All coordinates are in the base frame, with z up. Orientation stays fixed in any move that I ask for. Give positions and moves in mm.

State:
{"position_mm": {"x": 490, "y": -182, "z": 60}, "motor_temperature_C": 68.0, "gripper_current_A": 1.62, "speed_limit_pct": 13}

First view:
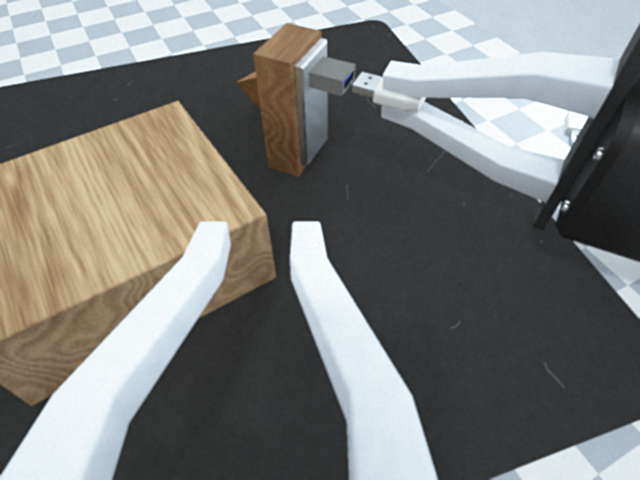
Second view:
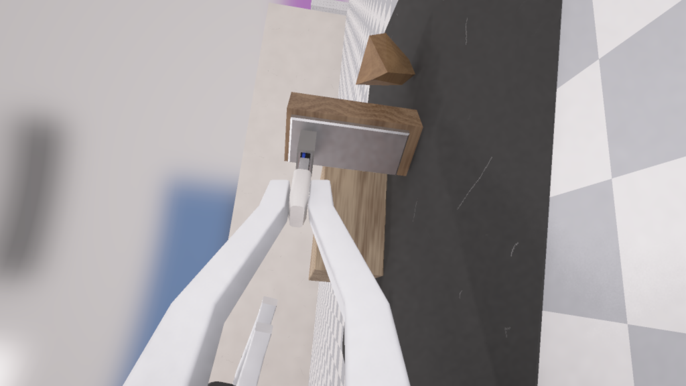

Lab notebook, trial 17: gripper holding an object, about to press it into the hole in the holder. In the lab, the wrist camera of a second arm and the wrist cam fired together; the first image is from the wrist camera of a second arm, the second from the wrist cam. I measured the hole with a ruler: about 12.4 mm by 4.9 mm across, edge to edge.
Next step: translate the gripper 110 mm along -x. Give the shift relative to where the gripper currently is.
{"x": -110, "y": 0, "z": 0}
